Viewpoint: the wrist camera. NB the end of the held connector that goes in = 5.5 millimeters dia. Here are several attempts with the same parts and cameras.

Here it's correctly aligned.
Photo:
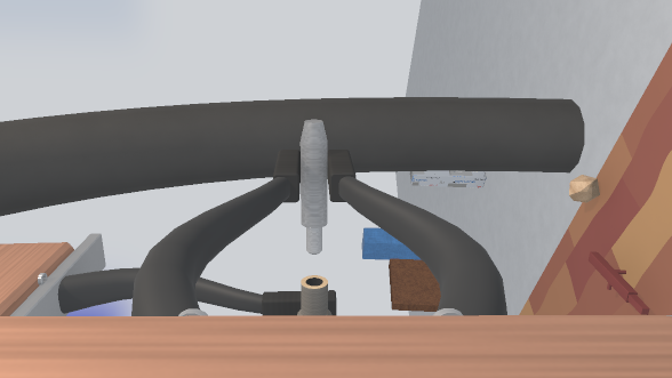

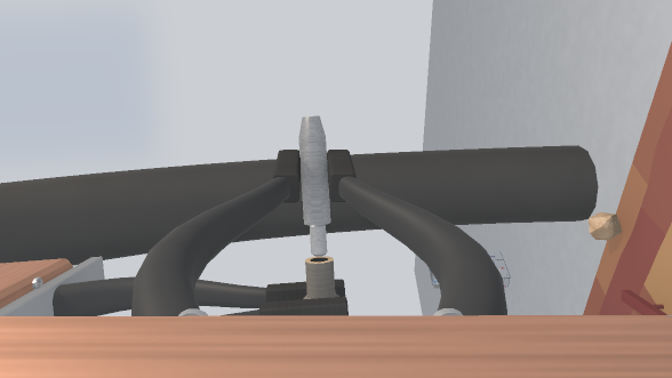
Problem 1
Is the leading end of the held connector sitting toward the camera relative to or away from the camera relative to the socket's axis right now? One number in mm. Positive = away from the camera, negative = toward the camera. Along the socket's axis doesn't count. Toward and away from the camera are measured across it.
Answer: -0.1
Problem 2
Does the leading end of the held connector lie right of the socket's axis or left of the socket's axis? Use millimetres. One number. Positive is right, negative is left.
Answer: 0.1
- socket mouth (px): (319, 259)
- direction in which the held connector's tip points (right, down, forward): [0.06, 1.00, 0.05]

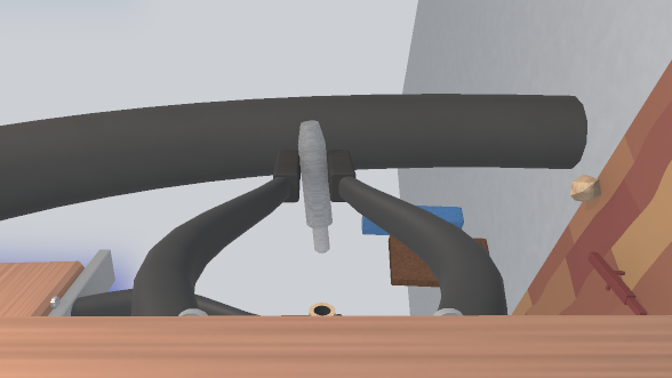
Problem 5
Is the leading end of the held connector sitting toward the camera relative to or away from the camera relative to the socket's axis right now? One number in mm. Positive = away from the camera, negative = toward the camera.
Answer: 1.6
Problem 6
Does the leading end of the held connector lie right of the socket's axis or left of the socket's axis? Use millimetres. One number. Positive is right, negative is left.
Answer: 0.0
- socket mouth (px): (322, 310)
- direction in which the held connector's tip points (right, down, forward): [0.10, 0.94, 0.31]

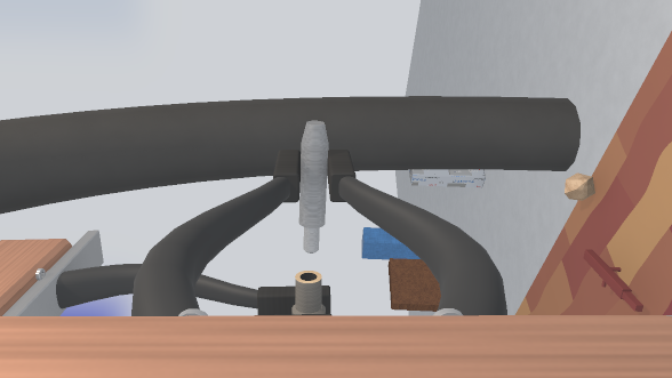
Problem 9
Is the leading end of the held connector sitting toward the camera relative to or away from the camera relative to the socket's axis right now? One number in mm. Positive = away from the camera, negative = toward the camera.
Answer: -1.1
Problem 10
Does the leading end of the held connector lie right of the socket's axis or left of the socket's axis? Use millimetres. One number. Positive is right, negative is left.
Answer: 1.0
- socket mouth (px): (308, 276)
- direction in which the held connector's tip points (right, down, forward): [-0.03, 0.95, 0.32]
